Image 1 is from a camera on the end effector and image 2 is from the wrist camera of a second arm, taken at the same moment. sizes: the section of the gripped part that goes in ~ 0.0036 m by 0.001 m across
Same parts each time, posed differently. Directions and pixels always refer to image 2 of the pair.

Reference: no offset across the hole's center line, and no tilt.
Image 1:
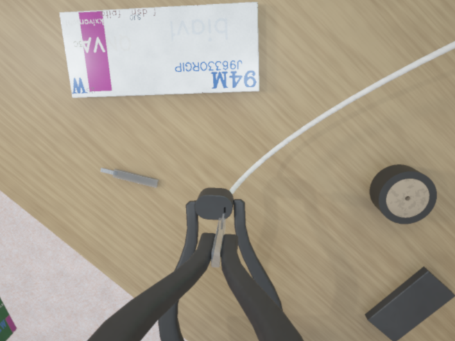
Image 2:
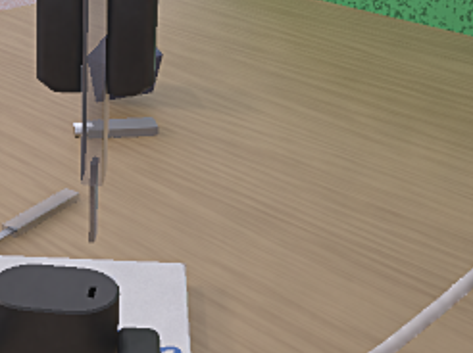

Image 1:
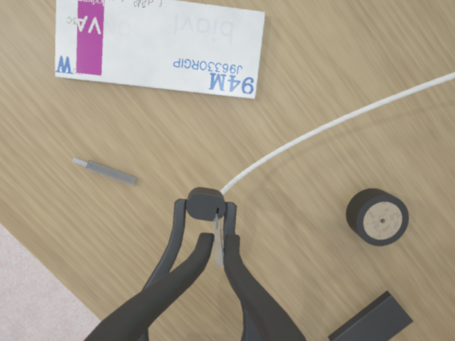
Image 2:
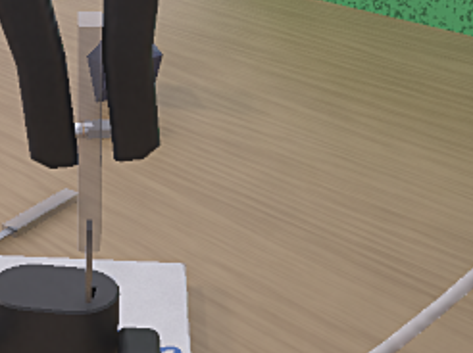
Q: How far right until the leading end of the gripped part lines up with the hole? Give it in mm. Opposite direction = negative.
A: 1
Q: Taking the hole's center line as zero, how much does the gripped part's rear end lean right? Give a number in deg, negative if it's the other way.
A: -1
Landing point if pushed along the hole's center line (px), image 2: (88, 301)
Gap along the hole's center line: 1 mm

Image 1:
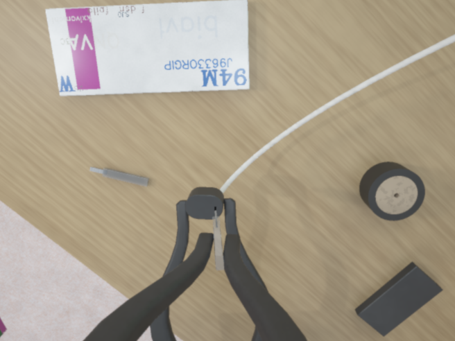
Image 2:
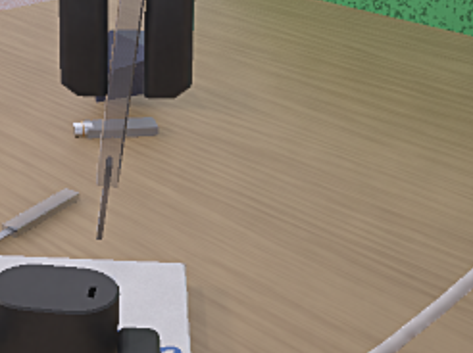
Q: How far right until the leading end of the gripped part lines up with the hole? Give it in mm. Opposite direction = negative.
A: -1
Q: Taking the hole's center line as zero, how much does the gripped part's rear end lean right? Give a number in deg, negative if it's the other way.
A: 6
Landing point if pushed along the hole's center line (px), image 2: (98, 287)
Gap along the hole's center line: 11 mm

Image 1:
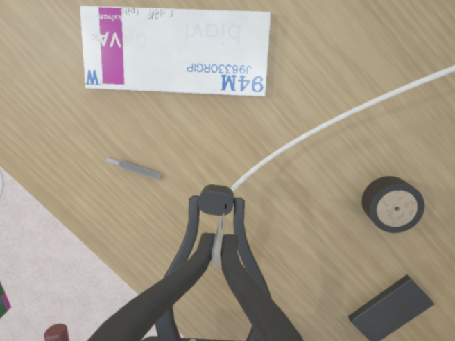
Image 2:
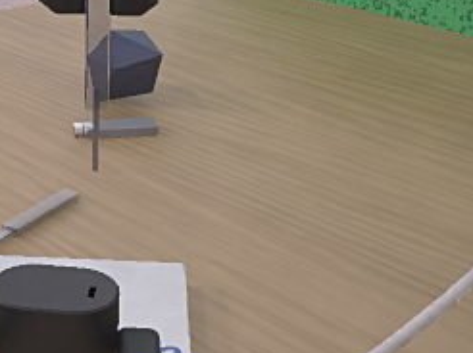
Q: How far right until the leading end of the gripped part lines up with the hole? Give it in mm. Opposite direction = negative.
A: 0
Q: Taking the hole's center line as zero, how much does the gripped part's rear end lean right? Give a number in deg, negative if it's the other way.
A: 0
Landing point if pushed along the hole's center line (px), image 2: (93, 285)
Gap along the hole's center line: 24 mm
